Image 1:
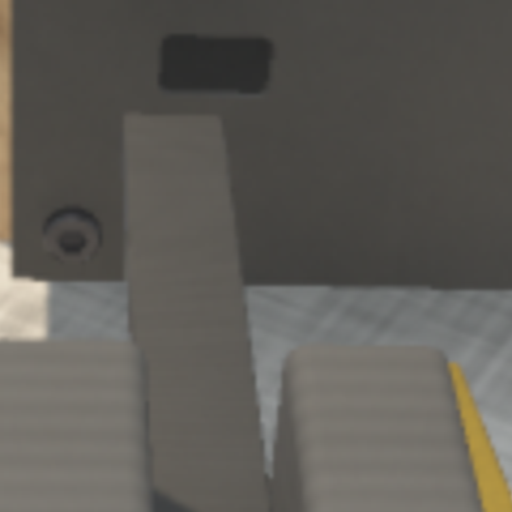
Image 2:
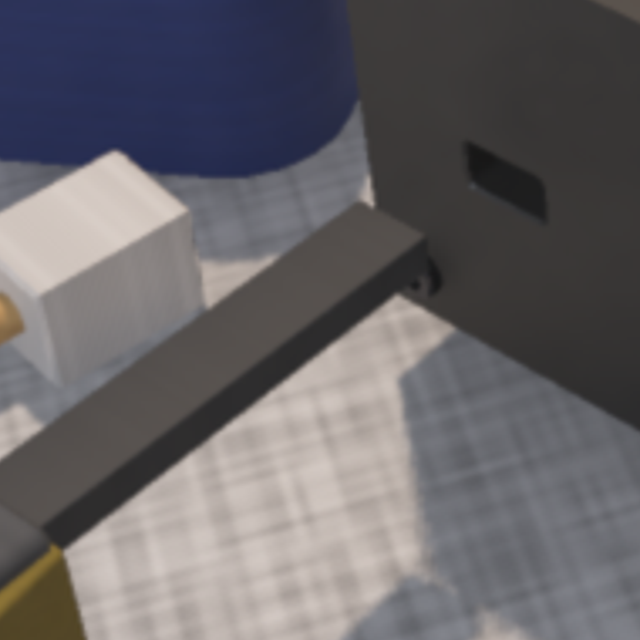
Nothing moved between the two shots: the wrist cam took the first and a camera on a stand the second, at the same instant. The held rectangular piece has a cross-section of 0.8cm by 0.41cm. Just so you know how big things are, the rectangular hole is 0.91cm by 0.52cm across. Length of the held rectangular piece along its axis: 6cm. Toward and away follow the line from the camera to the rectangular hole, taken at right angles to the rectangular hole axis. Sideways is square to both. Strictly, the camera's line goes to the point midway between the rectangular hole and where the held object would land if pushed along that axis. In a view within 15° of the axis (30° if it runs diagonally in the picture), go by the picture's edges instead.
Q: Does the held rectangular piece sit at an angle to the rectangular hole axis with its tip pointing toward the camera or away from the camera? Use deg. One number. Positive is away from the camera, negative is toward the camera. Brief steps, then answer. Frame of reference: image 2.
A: Tip at [396, 233]
30 mm back along its center line: [126, 434]
If it were straight, that would be at [128, 446]
The difference has a component of 5.0 px toward the camera
At about 5.18 px/mm, that's 5.0 / 5.18 = 1.0 mm
Its rear end leans asin(1.0 / 30) = 2° that way, so its tip points away from the camera
Answer: 2
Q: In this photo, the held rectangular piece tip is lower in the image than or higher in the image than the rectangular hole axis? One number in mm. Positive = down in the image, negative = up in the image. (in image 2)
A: -2.5
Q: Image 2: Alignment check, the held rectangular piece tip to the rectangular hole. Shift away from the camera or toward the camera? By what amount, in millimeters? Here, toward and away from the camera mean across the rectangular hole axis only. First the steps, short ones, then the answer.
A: Image 2: tip at [396, 233], rectangular hole at [504, 183]
Image 1: tip at [171, 135], rectangular hole at [215, 66]
Let g be the gap along the axis, d the offset away from image 2's camera, and s the offset downward in image 2
s ≈ -2.5 mm
In image 2 it looks 9.8 mm out along the axis: 0.85 g + 0.53 d = 9.8
In image 1 it looks -4.1 mm across the axis (right is positive): -0.75 d + 0.66 s = -4.1
Solving: g = 9.5 mm, d = 3.3 mm
Answer: toward, 3.3 mm
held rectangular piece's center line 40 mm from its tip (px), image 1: [197, 439]
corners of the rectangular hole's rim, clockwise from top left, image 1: [163, 37], [272, 40], [266, 95], [160, 92]
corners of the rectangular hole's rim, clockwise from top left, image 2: [463, 140], [542, 181], [546, 226], [467, 184]
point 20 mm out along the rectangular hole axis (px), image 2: [341, 314]
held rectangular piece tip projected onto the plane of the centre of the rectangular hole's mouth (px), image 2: [470, 173]
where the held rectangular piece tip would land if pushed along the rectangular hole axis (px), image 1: [167, 76]
